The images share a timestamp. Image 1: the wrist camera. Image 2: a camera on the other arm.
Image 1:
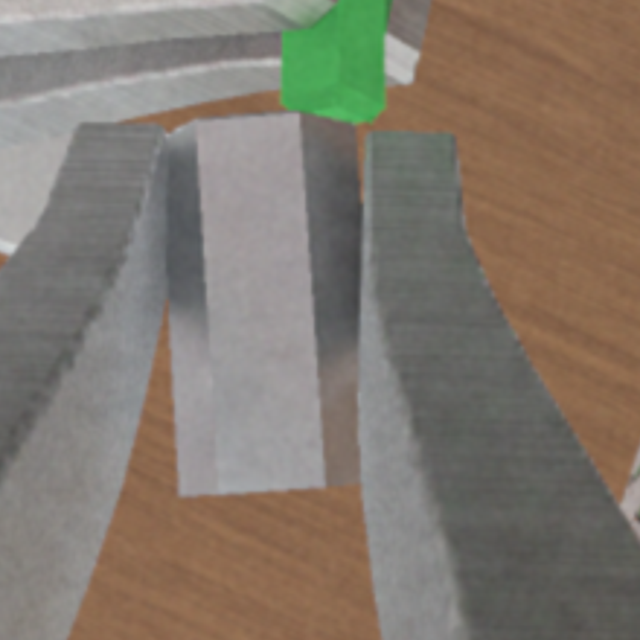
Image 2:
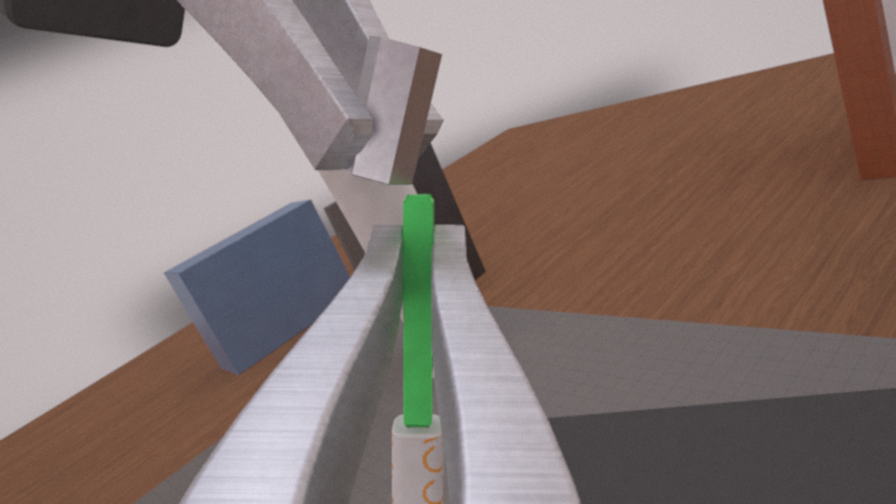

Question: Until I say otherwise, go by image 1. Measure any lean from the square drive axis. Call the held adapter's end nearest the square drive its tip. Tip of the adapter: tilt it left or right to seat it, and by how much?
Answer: Right by 5°

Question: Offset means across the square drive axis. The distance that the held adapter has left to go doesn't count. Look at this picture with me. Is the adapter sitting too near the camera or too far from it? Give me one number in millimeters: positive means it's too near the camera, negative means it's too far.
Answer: +6.6 mm

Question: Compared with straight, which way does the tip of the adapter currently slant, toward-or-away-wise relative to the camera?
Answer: Toward the camera

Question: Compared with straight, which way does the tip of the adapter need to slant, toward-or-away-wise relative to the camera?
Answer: Away from the camera

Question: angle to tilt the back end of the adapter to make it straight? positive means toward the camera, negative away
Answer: +14°

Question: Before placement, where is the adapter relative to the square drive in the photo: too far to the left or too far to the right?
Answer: It's too far to the left.
